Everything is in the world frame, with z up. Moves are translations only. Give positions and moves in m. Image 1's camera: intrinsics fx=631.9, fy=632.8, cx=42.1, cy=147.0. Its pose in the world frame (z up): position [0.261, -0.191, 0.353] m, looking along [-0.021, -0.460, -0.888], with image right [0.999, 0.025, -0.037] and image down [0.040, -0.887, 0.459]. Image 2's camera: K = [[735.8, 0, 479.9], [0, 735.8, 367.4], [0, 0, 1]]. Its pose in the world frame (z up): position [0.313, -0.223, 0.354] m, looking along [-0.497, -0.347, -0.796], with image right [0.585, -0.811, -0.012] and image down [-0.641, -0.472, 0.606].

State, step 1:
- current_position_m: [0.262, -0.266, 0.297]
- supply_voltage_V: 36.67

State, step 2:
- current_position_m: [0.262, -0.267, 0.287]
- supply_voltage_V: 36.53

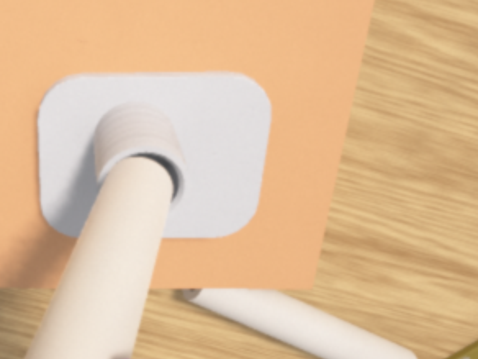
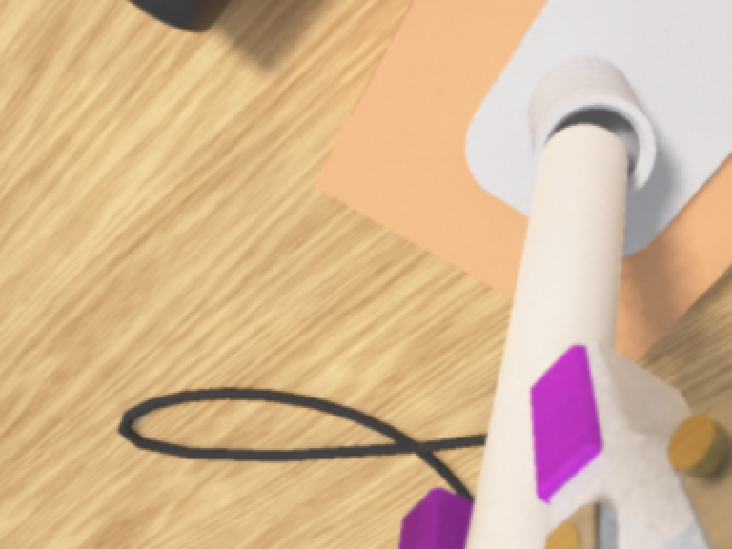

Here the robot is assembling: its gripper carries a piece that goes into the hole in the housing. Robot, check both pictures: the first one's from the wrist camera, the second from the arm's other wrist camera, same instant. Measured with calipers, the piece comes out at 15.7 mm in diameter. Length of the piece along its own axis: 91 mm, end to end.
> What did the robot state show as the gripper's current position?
[0.262, -0.267, 0.287]

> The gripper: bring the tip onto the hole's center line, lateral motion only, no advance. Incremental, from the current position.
[0.002, -0.001, 0.000]

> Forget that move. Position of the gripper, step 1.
[0.262, -0.266, 0.297]
